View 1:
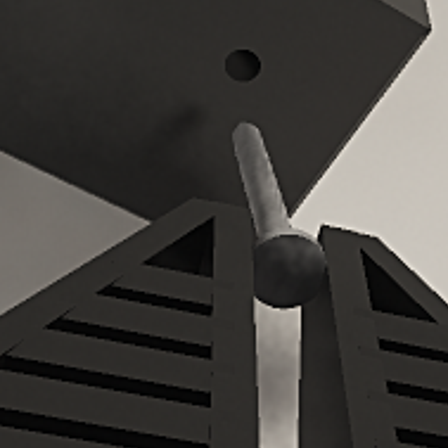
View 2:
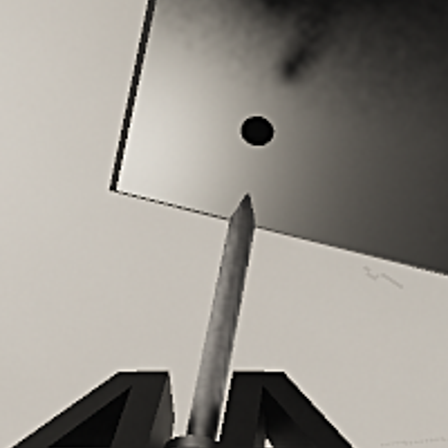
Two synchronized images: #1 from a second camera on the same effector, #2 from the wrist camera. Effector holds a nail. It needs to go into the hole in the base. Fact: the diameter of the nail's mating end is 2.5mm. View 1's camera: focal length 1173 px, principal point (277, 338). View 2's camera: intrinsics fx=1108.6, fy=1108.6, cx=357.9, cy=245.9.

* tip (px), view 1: (242, 123)
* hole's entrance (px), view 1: (242, 65)
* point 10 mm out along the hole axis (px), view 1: (240, 120)
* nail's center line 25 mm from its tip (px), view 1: (277, 241)
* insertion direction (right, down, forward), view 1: [0.00, -0.66, 0.75]
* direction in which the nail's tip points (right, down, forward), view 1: [-0.12, -0.48, 0.87]
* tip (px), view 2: (247, 195)
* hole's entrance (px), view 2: (257, 131)
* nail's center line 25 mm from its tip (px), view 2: (205, 413)
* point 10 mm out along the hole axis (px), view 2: (249, 179)
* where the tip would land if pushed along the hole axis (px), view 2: (257, 137)
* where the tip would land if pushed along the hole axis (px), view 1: (244, 58)
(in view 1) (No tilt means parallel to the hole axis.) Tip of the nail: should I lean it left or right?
Right.
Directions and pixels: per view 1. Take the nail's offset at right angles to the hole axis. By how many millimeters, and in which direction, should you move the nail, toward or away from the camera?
1 mm away from the camera
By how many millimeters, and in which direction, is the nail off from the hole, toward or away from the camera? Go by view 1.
1 mm toward the camera
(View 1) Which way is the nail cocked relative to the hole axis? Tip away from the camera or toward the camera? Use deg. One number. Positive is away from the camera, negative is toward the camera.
13
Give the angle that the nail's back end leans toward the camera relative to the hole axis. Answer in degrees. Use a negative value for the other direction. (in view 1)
13
